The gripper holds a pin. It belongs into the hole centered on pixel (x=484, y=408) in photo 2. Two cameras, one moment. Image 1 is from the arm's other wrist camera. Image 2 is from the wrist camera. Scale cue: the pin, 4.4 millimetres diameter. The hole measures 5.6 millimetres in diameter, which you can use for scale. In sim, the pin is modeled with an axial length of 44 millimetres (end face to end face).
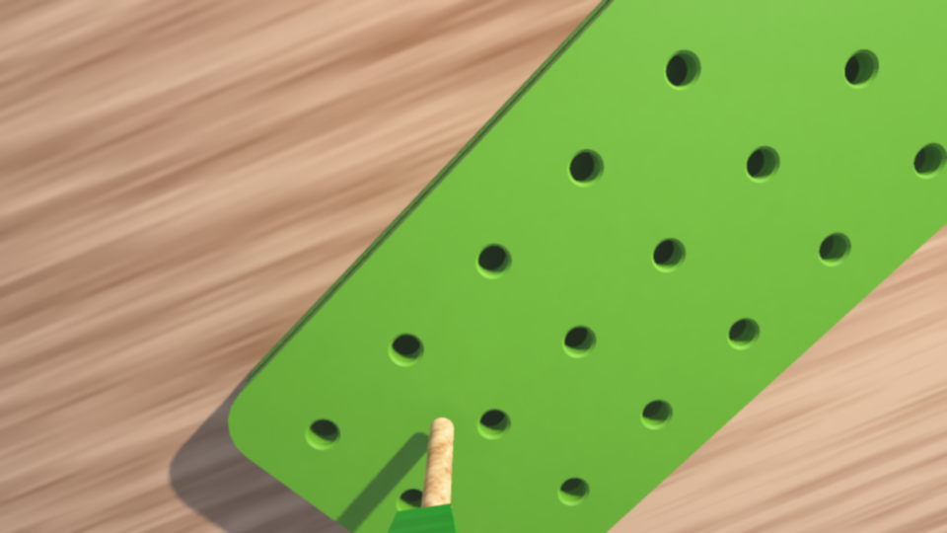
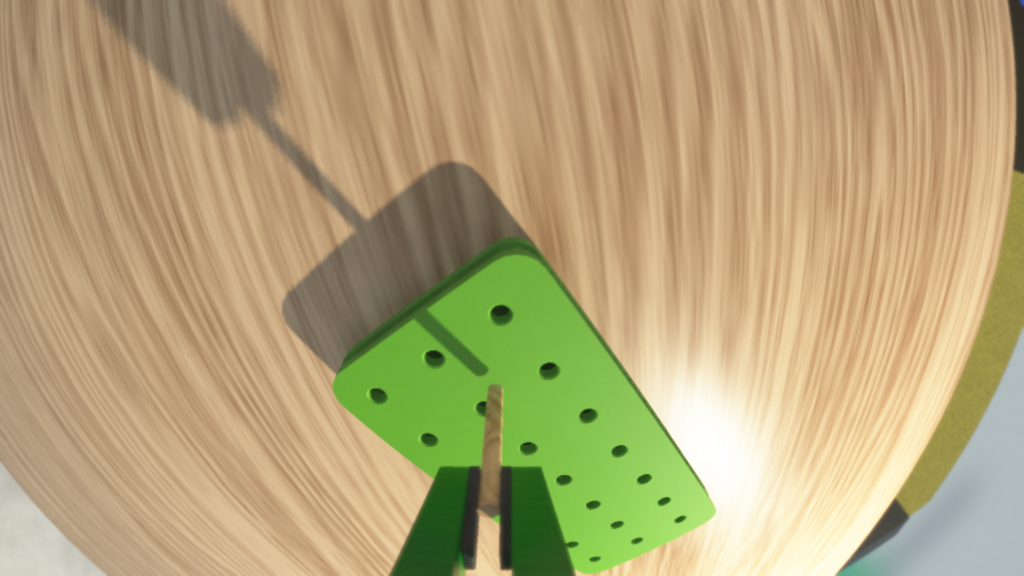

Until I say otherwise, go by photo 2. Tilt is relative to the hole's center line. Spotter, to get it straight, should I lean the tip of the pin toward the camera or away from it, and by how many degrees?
Toward the camera, 6°

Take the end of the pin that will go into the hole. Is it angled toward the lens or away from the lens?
Away from the lens

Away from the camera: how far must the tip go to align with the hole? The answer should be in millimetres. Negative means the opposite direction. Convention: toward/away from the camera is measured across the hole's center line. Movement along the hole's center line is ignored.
9.8

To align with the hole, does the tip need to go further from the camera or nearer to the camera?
further

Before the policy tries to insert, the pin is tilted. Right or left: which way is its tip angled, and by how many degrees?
Right, 3 degrees

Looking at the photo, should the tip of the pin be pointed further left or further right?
It should be pointed further left.
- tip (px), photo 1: (441, 428)
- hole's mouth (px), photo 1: (493, 424)
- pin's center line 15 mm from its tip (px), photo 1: (437, 481)
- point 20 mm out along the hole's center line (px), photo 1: (510, 486)
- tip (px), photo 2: (495, 390)
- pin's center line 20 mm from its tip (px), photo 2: (492, 435)
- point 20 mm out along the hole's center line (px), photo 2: (485, 458)
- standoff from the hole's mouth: 3.3 mm
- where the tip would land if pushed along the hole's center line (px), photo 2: (495, 383)
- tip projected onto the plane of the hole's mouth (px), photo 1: (440, 419)
